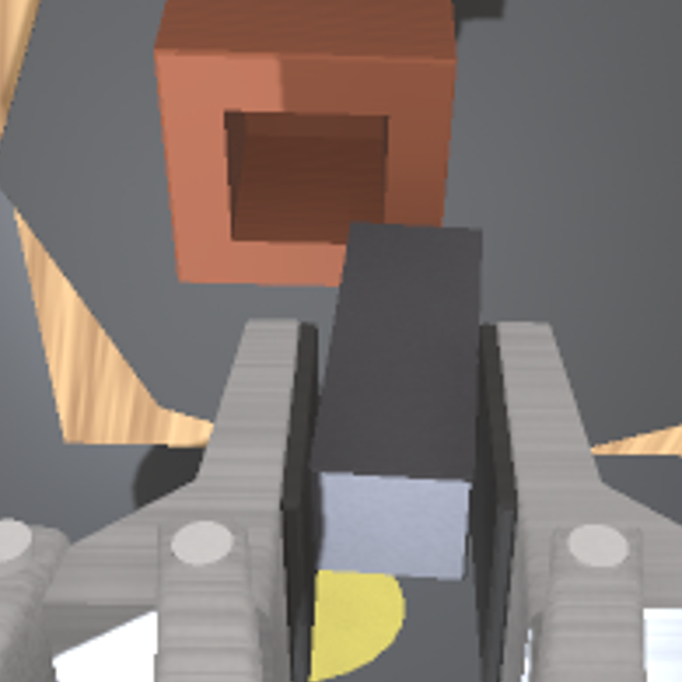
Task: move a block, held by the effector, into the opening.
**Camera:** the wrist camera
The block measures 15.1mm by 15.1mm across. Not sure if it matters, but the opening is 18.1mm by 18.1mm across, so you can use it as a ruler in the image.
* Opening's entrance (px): (307, 181)
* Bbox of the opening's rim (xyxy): [223, 110, 389, 245]
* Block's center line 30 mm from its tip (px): (396, 461)
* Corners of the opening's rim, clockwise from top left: (223, 110), (389, 115), (383, 245), (231, 241)
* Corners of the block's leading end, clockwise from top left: (351, 220), (482, 227), (475, 327), (352, 320)
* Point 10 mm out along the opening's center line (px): (303, 235)
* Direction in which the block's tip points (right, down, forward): [0.07, -0.67, 0.74]
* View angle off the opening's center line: 36°

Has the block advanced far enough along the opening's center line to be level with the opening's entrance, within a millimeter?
No
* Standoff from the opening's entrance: 4 mm
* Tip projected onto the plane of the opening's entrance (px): (414, 255)
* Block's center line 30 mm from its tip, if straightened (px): (422, 466)

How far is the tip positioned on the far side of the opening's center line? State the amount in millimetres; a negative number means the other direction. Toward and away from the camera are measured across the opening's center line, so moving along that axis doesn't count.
11

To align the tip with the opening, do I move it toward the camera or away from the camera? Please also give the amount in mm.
Toward, 11 mm

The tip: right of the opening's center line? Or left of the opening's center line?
Right

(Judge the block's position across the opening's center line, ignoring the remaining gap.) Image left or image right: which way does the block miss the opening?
Image right

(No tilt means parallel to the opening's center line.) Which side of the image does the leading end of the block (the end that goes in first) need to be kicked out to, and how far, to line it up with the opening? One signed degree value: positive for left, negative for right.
5°

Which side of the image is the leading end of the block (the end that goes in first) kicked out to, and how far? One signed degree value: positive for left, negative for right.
-5°

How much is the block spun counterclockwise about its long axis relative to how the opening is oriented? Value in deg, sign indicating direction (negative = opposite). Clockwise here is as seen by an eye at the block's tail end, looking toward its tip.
2
